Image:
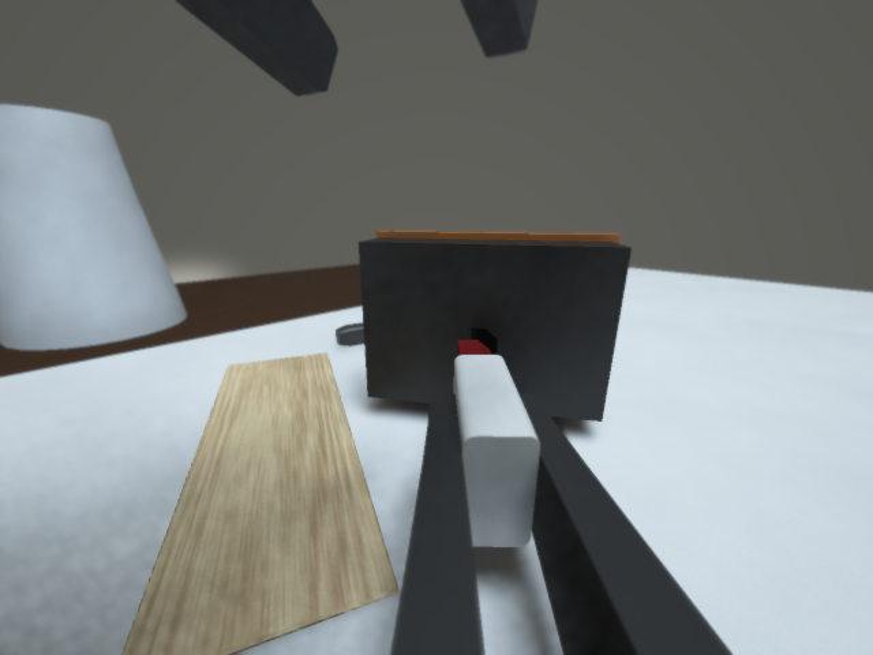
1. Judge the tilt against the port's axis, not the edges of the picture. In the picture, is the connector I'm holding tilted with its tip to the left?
Yes
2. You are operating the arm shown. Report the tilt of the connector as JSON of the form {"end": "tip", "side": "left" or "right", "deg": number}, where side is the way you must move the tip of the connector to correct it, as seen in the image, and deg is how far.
{"end": "tip", "side": "right", "deg": 11}
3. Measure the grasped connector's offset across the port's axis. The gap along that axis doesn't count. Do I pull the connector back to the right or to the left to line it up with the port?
right
